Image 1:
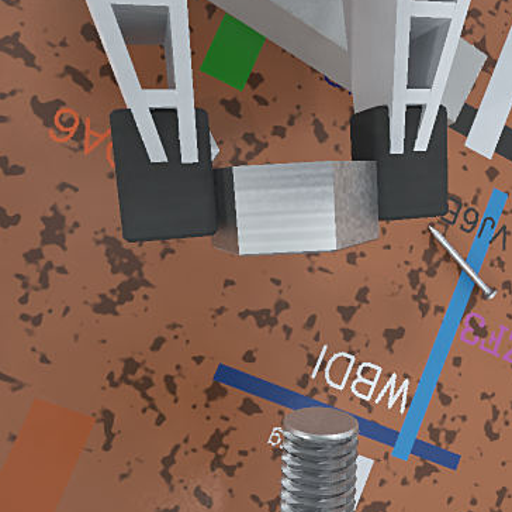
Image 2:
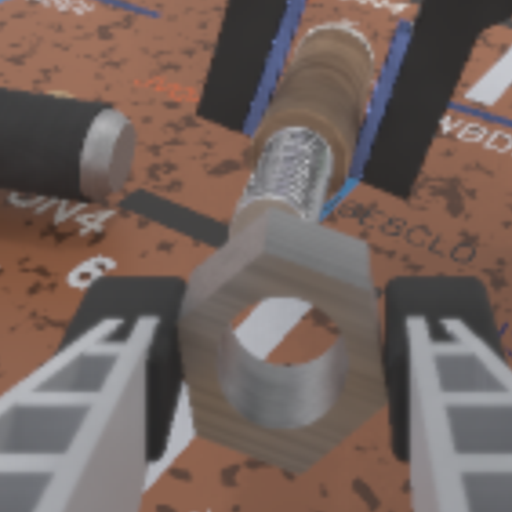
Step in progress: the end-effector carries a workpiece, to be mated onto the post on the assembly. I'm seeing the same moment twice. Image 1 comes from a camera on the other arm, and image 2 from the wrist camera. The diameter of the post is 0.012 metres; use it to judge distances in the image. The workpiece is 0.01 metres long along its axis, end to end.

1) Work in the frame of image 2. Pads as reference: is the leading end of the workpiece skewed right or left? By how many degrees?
0 degrees

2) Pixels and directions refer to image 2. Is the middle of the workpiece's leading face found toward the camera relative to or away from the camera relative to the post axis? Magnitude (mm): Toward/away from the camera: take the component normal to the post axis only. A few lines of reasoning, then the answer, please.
Image 2: leading end at [287, 306], post at [269, 237]
Image 1: leading end at [294, 244], post at [321, 420]
Let g be the gap along the axis, d the offset away from image 2's camera, and s the offset to the right in image 2
s ≈ 4.7 mm
In image 2 it looks 5.5 mm out along the axis: 0.49 g + 0.87 d - 0.03 s = 5.5
In image 1 it looks 22.0 mm out along the axis: 0.93 g + 0.37 d - 0.01 s = 22.0
Solving: g = 27.2 mm, d = -8.9 mm
Final answer: 8.9 mm toward

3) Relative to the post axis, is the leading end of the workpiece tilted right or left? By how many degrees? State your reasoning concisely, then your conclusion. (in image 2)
Leading end at [287, 306]
10 mm back along its center line: [282, 362]
If it were straight, that would be at [270, 365]
The difference has a component of 10.1 px right
At about 10.31 px/mm, that's 10.1 / 10.31 = 1.0 mm
Its rear end leans asin(1.0 / 10) = 6° that way, so its leading end points left
Final answer: 6 degrees left

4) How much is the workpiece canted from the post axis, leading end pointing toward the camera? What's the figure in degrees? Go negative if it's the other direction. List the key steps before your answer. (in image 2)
If it were straight, the workpiece would be seen about 32° from end-on
It's seen about 29° from end-on
Its rear end leans 32 - 29 = 3° toward the camera, so its leading end points away from the camera
Final answer: -3

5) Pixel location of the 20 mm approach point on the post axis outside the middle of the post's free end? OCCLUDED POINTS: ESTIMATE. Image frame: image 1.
[327, 290]

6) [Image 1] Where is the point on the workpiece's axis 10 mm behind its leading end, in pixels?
[290, 166]

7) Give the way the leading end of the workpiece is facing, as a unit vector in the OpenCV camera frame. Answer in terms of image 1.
[0.05, 0.99, 0.16]

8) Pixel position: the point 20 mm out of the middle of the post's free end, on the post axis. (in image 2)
[237, 323]

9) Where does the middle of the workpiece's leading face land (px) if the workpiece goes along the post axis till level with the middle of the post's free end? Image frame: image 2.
[321, 191]

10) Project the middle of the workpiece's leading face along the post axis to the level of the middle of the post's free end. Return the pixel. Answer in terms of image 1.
[286, 443]
